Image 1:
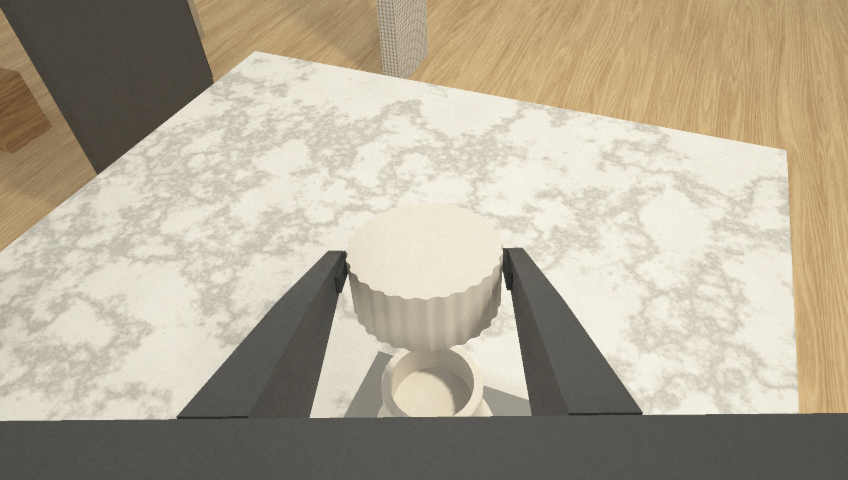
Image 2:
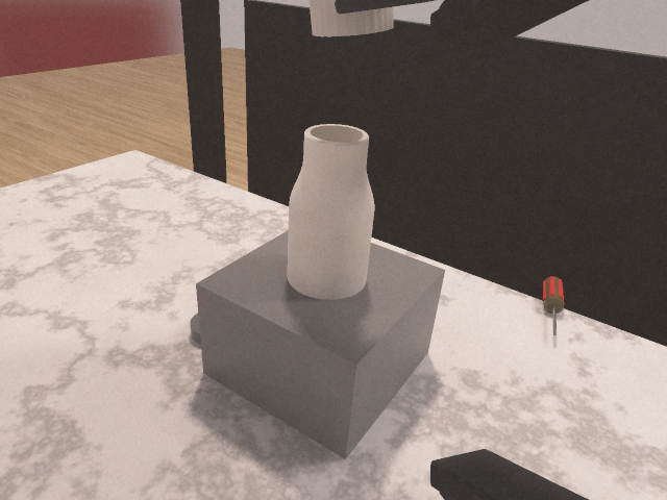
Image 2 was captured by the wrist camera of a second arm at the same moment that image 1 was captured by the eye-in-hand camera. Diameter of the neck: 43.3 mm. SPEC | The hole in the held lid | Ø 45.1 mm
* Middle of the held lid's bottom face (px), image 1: (427, 296)
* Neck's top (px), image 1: (431, 381)
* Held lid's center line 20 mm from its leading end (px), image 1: (424, 249)
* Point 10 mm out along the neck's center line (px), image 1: (431, 368)
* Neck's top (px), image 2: (336, 133)
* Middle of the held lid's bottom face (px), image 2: (352, 30)
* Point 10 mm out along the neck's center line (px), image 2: (337, 118)
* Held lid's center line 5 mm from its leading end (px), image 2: (352, 21)
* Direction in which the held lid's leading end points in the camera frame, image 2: [0.09, 0.87, 0.48]
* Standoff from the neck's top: 63.8 mm
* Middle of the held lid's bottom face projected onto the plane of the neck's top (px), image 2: (344, 134)
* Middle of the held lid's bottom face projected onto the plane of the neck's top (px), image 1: (432, 393)

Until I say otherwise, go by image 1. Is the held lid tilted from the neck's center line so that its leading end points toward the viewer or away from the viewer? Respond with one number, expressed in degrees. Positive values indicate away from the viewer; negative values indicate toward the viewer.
-9

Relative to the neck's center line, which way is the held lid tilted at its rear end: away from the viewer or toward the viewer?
Away

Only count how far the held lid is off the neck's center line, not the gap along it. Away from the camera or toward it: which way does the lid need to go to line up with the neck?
away

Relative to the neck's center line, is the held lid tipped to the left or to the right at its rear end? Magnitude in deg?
0°

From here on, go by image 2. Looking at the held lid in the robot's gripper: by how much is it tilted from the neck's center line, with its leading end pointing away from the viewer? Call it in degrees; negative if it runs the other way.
-1

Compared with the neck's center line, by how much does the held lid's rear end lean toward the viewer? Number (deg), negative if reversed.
-1

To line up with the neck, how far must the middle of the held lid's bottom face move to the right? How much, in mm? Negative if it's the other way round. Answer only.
-5.2

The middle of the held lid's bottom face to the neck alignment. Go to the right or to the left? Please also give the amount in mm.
Left, 5.2 mm
